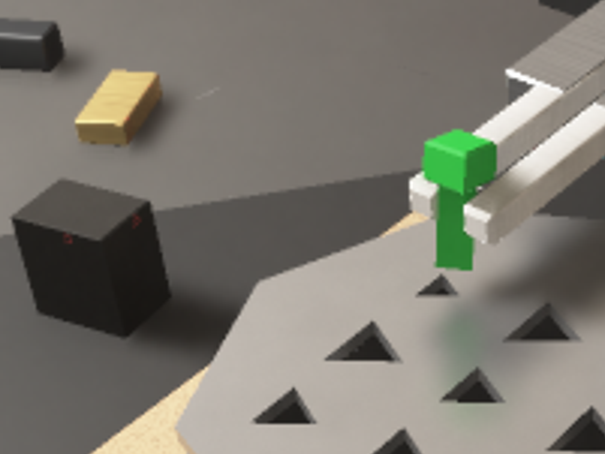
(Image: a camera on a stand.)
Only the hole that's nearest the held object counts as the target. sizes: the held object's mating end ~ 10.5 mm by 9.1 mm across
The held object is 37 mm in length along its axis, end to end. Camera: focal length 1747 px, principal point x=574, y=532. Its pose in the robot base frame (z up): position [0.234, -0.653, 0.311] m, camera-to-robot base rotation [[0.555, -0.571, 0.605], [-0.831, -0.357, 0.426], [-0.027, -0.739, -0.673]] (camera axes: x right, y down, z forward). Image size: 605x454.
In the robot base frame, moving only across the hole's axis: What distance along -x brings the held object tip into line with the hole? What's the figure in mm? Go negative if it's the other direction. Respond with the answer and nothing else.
+2.8
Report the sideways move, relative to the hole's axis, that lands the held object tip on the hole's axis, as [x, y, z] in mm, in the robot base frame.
[-2.8, 4.5, 0.0]
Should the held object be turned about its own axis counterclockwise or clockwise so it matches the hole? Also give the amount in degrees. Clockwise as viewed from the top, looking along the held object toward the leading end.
Can't tell exactly from this view: somewhere between 8° clockwise and 26° counterclockwise. I'd look again from closer, or from another side.
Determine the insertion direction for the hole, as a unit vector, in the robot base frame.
[0.00, 0.00, -1.00]
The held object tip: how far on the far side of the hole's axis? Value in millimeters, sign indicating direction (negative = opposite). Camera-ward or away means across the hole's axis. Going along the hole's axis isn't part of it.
-0.7
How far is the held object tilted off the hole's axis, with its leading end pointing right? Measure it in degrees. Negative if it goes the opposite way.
-7
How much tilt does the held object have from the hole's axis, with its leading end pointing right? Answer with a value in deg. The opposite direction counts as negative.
-7
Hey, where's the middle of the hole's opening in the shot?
x=439, y=288
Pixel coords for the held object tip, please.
x=455, y=264
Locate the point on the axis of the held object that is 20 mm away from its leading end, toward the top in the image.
x=458, y=198
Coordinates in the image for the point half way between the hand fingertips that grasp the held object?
x=448, y=216
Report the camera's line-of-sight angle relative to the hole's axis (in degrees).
56°
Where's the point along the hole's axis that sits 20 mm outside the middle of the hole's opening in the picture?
x=433, y=228
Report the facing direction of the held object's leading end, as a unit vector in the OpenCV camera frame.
[-0.08, 0.84, 0.54]
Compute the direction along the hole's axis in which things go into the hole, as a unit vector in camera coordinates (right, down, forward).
[0.03, 0.74, 0.67]
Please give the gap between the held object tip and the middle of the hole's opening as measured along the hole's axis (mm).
7.9 mm
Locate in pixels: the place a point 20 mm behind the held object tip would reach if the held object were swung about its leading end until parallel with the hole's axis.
x=450, y=203
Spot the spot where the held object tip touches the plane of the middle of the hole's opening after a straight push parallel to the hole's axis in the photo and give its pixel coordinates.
x=457, y=288
